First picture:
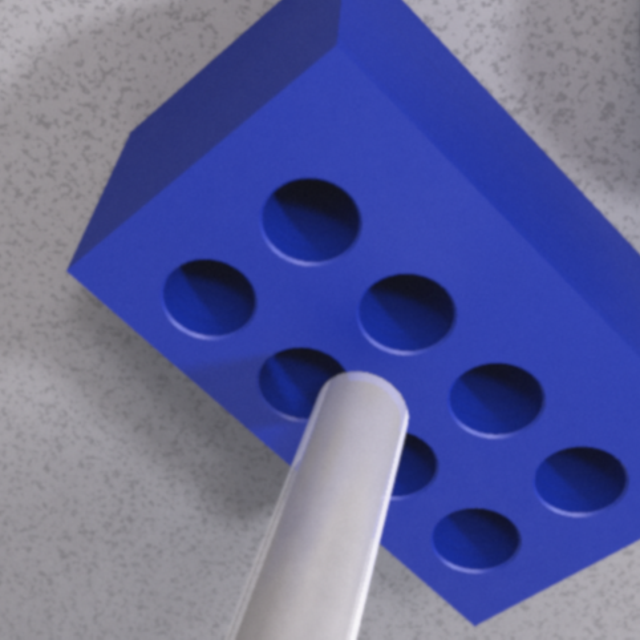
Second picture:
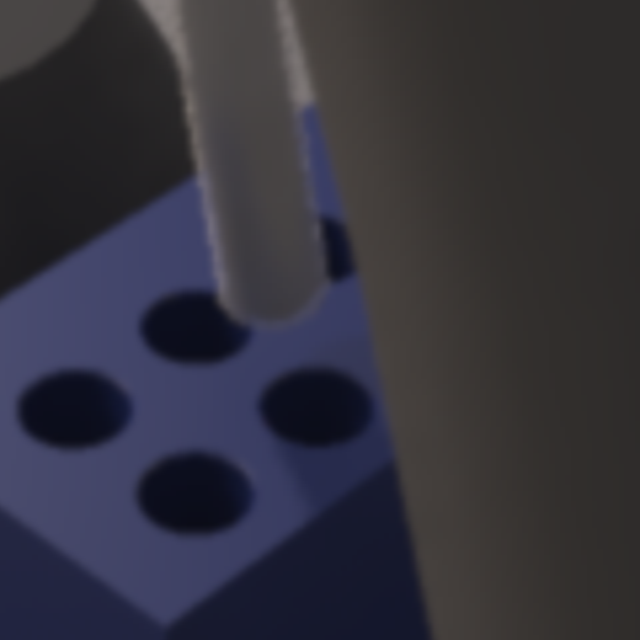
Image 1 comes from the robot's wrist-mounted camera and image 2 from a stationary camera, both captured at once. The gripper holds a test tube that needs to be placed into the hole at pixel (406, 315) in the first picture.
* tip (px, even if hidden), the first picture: (363, 408)
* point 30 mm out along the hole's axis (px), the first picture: (409, 437)
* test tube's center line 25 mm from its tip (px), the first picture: (333, 504)
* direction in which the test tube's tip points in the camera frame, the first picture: [0.27, -0.33, 0.91]
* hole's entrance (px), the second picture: (197, 326)
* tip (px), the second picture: (274, 292)
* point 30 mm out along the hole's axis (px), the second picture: (197, 164)
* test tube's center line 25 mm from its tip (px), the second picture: (255, 176)
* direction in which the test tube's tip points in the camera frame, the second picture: [0.08, 0.76, 0.65]
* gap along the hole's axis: 11.8 mm
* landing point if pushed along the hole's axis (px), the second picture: (274, 355)
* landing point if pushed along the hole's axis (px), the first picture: (364, 363)
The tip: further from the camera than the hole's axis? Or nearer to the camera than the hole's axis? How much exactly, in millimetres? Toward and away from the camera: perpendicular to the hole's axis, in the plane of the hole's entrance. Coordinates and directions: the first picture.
10.6 mm further
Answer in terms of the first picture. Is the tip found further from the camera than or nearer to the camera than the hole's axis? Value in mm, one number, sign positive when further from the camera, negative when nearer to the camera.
10.6
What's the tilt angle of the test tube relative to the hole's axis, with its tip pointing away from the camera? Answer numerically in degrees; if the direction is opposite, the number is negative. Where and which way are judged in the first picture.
7.3
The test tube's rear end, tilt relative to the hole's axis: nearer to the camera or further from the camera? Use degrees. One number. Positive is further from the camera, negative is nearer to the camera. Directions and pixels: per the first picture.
-7.3
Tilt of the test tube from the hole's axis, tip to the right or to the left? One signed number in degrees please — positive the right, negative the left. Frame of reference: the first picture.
8.9
